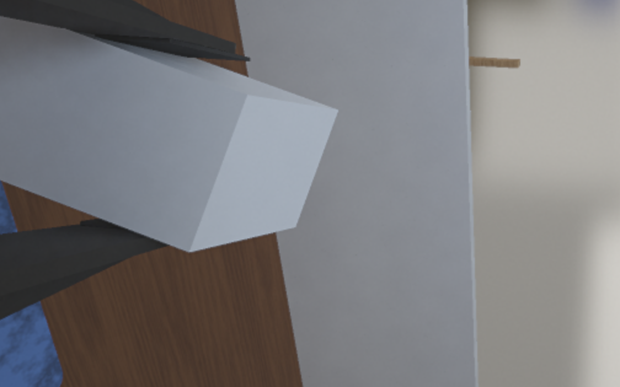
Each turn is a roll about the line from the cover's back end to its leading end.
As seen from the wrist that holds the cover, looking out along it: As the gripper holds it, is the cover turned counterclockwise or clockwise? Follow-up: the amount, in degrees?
Clockwise, 16 deg
